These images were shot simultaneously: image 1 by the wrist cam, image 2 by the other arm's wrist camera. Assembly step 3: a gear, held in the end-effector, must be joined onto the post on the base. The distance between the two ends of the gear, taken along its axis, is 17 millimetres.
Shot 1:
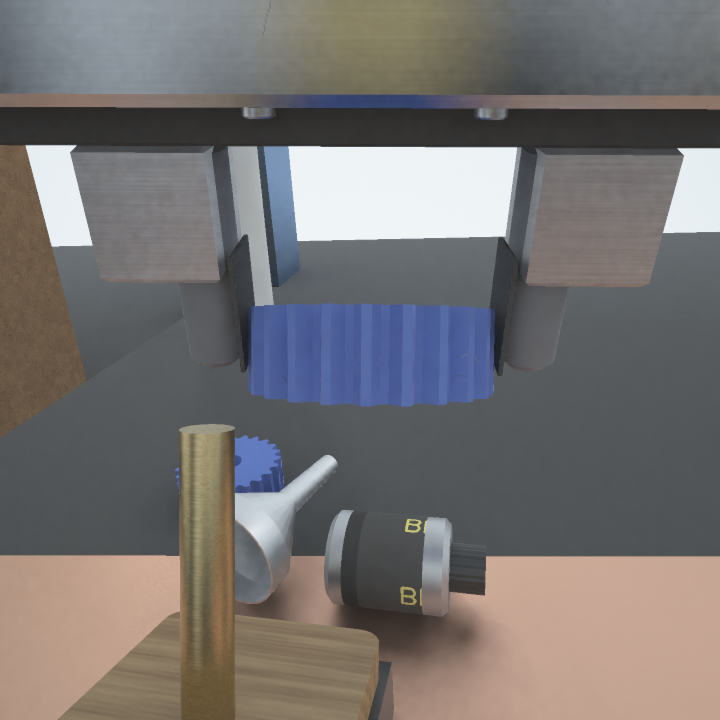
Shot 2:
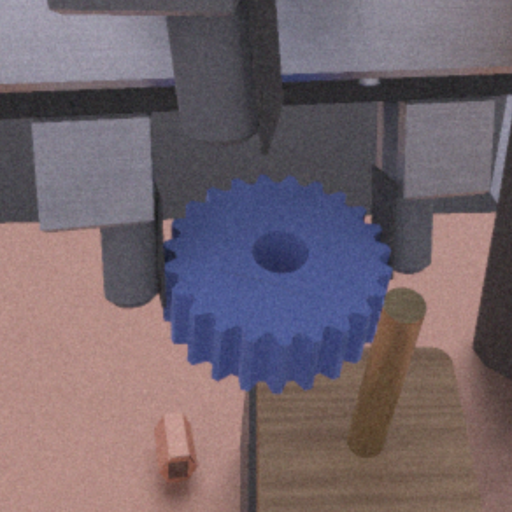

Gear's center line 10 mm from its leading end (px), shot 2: (277, 272)
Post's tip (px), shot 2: (404, 304)
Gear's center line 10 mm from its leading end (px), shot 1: (371, 342)
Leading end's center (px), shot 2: (273, 300)
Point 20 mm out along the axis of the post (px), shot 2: (420, 251)
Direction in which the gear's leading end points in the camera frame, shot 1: [-0.01, 1.00, 0.05]
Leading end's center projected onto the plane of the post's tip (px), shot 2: (270, 323)
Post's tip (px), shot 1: (207, 428)
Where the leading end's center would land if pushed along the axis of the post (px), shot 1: (369, 431)
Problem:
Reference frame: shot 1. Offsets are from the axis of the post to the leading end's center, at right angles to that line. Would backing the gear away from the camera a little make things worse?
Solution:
No
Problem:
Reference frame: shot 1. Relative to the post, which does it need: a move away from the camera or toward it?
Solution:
away
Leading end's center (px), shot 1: (370, 390)
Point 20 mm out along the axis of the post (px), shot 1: (207, 333)
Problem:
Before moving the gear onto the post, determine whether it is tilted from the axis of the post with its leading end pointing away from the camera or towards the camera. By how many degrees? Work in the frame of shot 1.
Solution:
0°
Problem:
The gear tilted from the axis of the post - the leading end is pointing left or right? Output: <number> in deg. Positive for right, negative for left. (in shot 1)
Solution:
0
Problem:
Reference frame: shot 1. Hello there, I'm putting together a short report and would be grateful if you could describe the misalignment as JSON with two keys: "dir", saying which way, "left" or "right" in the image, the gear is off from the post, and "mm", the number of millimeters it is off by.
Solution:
{"dir": "right", "mm": 33.8}
